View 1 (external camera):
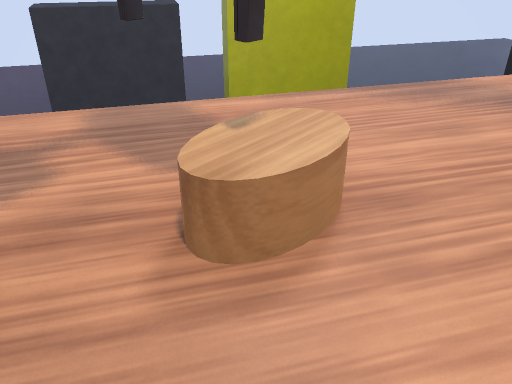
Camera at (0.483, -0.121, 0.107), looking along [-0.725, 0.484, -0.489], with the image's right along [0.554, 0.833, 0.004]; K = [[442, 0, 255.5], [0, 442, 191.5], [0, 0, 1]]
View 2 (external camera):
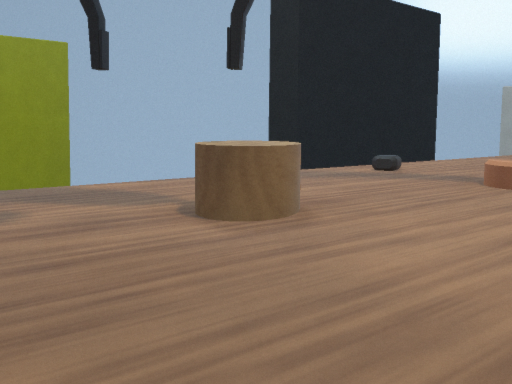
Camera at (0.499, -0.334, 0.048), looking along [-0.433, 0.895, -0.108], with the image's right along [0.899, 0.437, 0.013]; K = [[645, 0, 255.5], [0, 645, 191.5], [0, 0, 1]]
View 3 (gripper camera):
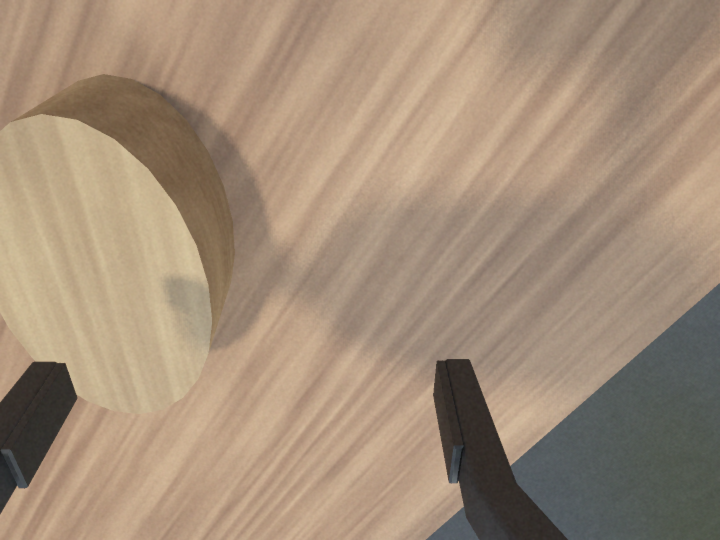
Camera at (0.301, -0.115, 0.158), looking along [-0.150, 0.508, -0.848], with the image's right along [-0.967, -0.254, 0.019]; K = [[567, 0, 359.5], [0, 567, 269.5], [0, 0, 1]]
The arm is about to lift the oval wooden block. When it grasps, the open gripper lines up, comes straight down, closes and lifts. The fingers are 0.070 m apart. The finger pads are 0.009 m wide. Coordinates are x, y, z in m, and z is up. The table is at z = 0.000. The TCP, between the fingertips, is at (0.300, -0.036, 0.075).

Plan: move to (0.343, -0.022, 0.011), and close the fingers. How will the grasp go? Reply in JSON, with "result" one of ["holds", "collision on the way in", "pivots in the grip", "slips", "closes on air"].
{"result": "holds"}

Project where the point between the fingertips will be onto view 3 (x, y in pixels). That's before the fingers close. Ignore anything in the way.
(130, 233)

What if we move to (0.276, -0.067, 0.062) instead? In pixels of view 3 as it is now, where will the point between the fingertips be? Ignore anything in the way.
(413, 234)

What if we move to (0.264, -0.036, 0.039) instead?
(410, 306)

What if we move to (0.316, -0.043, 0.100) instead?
(131, 437)

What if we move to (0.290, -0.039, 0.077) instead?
(308, 382)

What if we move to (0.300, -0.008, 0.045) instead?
(253, 376)

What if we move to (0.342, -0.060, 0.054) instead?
(73, 171)

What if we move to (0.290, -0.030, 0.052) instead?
(307, 335)

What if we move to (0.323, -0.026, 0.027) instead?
(186, 268)
